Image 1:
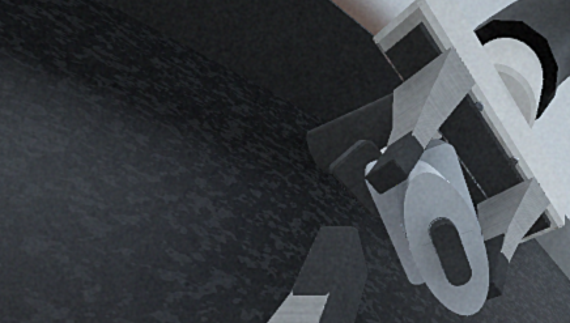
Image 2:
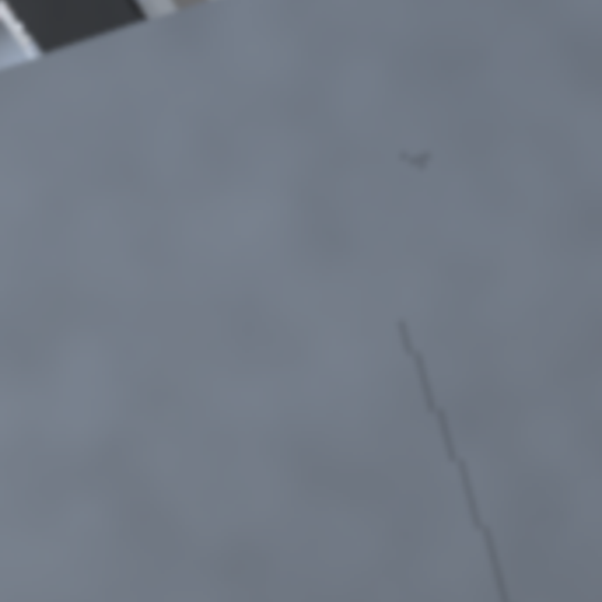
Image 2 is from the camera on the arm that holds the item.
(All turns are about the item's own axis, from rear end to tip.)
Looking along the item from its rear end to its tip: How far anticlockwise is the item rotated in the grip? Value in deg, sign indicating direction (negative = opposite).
+18
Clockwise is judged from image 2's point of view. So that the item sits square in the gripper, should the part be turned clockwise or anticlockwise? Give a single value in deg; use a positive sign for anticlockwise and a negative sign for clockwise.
-18
